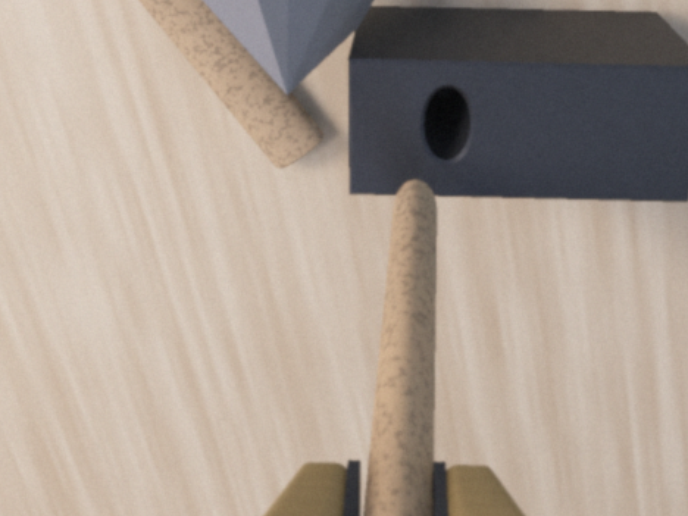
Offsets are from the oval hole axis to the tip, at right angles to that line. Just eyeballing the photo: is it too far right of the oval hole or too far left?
It's too far left.
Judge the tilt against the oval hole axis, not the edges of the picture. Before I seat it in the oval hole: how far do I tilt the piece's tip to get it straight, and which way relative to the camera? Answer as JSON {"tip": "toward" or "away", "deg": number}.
{"tip": "away", "deg": 3.8}
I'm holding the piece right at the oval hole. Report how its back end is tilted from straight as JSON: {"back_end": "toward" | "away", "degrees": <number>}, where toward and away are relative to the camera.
{"back_end": "away", "degrees": 3.8}
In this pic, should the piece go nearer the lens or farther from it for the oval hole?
Nearer
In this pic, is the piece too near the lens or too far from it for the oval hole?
Too far
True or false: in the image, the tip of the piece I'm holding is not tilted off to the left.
True
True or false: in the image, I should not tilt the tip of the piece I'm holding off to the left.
False
